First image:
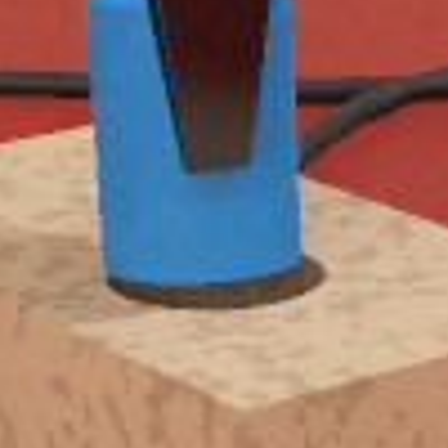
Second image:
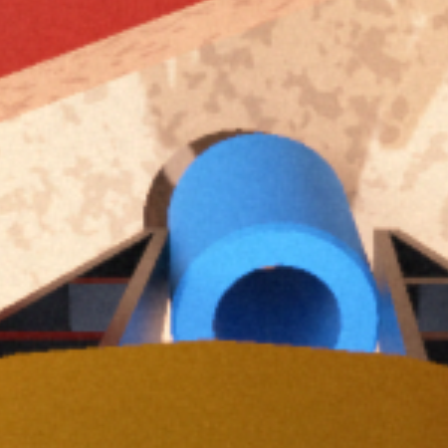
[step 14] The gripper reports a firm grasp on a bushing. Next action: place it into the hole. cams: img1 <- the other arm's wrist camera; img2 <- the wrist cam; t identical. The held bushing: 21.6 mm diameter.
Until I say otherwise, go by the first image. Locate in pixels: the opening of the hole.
[215, 275]

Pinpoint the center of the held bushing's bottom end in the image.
[202, 260]

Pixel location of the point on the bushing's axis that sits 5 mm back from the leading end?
[199, 215]

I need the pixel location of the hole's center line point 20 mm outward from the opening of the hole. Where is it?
[211, 93]

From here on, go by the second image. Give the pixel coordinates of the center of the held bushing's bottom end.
[259, 219]

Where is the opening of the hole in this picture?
[241, 222]

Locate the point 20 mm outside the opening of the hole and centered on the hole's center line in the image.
[234, 292]

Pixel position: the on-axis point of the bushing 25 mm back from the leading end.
[274, 306]

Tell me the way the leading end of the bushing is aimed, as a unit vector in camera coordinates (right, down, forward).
[-0.09, -0.33, 0.94]

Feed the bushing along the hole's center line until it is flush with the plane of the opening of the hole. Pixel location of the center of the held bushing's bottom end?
[259, 215]

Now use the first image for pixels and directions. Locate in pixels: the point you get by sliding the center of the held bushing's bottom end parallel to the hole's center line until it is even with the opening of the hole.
[202, 270]

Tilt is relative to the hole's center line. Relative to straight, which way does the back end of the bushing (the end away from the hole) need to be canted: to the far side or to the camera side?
Camera side

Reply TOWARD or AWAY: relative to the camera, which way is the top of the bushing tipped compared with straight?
AWAY

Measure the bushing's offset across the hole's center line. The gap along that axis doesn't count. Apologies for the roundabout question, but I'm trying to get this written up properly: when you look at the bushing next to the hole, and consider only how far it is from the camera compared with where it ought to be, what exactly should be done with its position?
Move it closer to the camera

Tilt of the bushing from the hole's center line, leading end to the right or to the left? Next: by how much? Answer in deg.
Right, 2°
